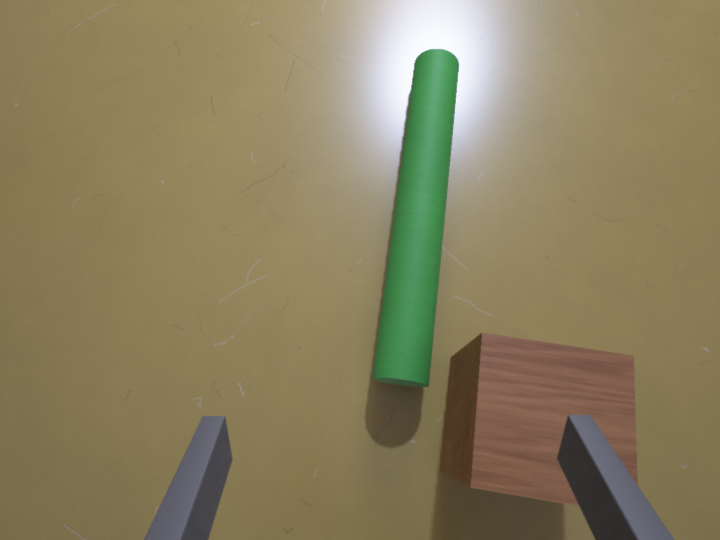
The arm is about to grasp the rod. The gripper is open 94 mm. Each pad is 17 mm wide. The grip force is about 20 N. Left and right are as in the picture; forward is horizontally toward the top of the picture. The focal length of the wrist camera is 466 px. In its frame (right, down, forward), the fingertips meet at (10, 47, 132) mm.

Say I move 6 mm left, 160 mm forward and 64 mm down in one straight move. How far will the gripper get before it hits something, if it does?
All the way
